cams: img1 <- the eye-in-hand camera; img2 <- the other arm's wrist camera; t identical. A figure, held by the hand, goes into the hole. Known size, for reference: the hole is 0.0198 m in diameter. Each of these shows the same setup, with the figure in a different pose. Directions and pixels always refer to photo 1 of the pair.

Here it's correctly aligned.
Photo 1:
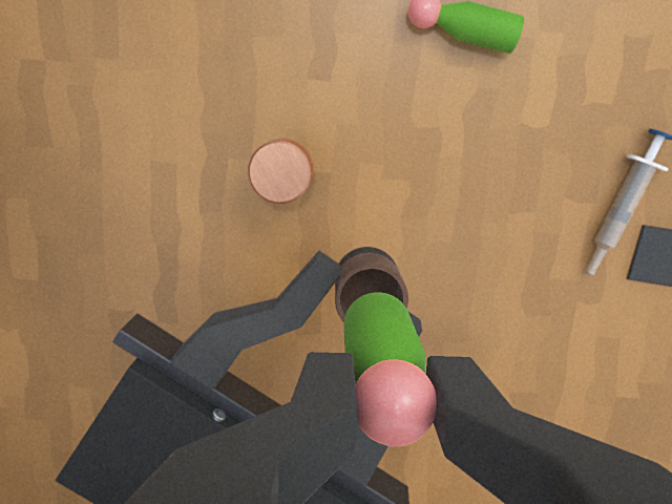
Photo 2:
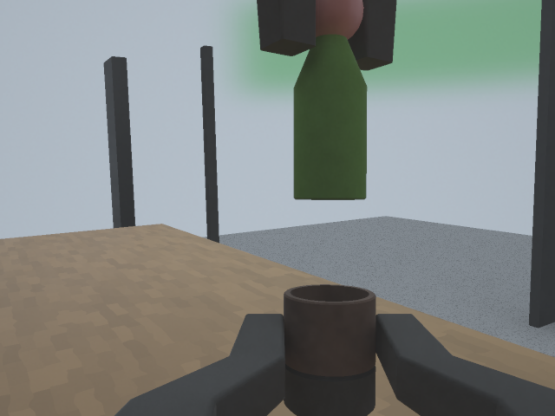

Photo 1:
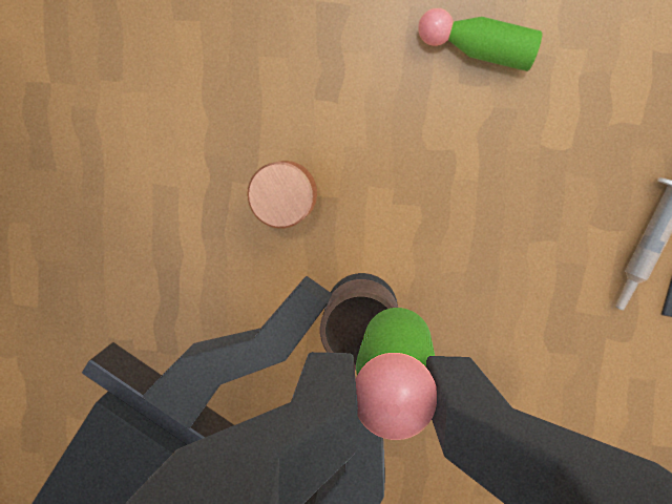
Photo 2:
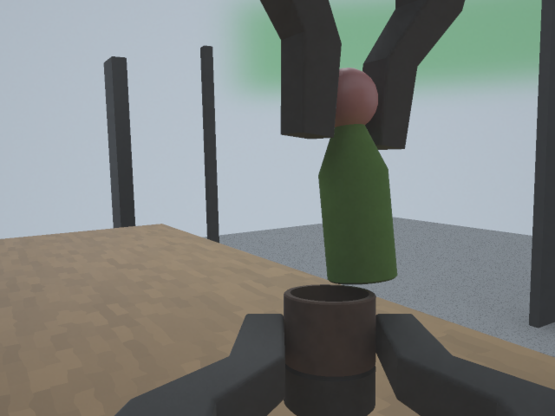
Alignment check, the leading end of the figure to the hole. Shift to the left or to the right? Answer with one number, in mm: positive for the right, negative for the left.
-9.9

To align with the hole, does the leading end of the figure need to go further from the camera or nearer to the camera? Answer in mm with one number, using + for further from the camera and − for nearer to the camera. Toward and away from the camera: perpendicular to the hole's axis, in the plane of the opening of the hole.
-2.2
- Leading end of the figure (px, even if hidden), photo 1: [397, 340]
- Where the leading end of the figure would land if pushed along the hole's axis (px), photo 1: [397, 337]

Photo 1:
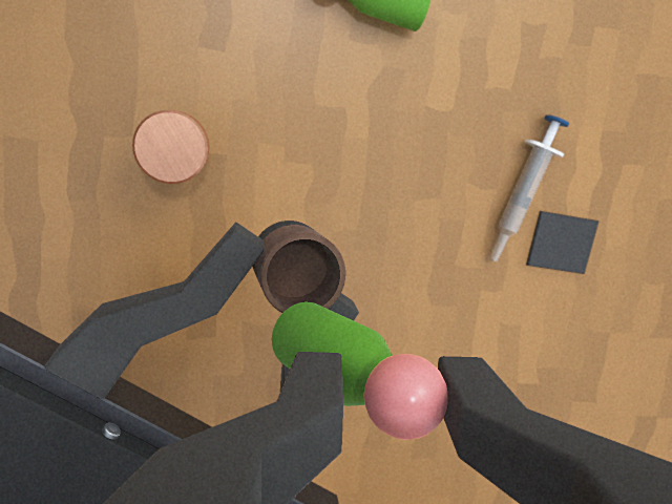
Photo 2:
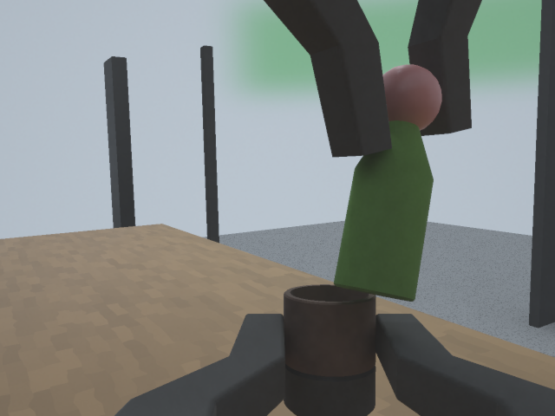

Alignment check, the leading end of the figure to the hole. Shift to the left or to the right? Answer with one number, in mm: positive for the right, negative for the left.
1.0

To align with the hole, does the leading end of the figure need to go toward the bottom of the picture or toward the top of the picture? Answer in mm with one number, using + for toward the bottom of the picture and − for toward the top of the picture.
-15.5
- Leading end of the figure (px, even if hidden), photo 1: [302, 335]
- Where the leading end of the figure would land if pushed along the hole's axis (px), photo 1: [301, 332]
